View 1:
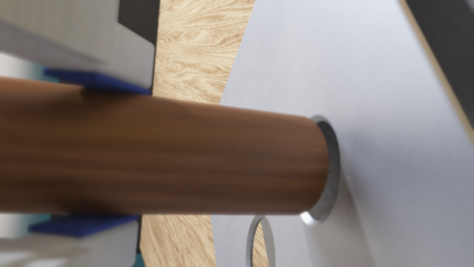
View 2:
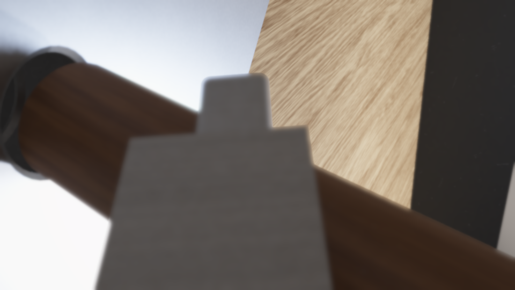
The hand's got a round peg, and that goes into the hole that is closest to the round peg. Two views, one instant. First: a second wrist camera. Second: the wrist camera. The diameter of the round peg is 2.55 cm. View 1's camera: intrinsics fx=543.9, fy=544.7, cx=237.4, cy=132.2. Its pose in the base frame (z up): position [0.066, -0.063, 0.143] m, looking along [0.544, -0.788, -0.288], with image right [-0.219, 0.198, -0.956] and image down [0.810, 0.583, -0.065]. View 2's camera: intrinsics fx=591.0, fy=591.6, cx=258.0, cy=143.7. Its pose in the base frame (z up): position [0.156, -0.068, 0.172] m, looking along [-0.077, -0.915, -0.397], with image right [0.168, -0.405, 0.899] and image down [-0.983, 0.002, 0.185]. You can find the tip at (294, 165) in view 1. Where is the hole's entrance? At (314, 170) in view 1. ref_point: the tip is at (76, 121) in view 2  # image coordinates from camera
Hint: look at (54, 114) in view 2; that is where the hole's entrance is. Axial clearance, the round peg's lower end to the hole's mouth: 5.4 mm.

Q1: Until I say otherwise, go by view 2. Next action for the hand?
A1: Swing the round peg's rear end 12 degrees up in the image and 11 degrees away from the camera, pivoting on its tip. Shift the round peg 0.6 mm up in the image and 0.9 mm toward the camera. Then guide it straight in.
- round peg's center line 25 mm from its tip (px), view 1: (210, 159)
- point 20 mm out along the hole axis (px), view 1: (240, 166)
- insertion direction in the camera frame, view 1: [0.96, 0.06, 0.29]
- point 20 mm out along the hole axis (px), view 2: (131, 131)
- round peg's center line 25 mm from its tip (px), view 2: (155, 167)
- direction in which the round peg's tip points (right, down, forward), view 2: [-0.75, -0.35, 0.56]
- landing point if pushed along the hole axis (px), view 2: (56, 117)
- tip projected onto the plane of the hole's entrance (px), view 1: (314, 166)
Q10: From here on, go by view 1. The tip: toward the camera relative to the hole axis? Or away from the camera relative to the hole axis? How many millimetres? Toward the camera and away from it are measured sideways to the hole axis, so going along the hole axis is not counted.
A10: away, 0.2 mm
